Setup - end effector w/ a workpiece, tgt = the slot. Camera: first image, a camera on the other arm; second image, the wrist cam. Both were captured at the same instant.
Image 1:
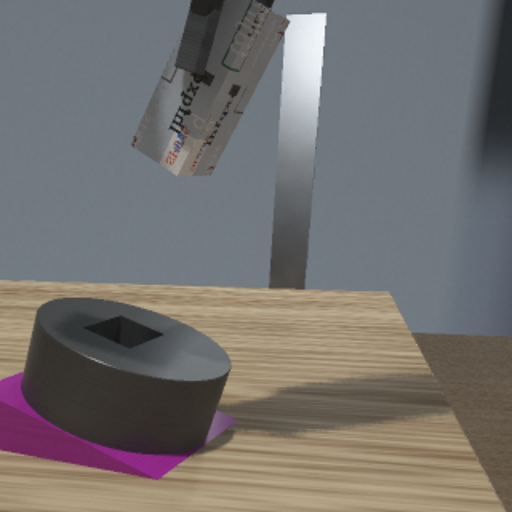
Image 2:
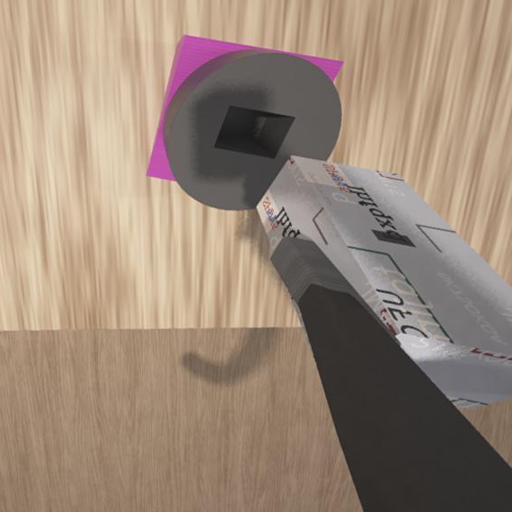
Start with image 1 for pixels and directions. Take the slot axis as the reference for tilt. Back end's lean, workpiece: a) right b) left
a
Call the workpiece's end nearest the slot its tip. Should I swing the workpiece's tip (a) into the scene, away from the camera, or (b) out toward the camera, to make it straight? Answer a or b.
b
